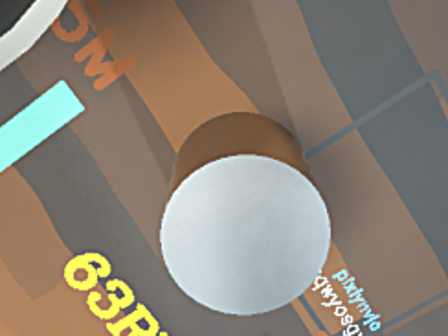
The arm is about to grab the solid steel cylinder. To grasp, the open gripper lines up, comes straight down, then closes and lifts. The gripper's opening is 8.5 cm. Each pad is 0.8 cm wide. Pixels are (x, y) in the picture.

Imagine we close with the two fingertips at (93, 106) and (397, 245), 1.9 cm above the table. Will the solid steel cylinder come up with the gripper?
Yes
